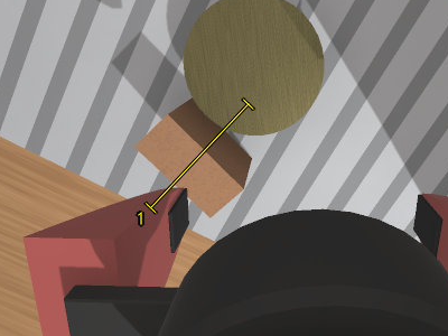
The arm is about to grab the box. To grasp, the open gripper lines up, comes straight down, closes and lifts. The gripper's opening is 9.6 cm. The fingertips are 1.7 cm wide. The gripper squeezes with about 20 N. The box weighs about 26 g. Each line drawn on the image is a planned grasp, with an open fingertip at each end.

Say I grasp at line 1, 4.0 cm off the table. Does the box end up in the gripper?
Yes
